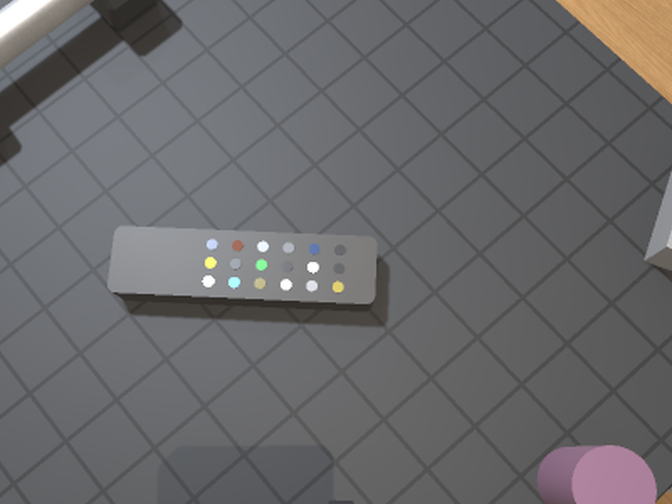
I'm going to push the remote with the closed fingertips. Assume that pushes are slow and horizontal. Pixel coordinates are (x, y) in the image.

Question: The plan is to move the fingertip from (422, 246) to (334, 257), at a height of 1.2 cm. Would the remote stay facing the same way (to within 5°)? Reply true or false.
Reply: true
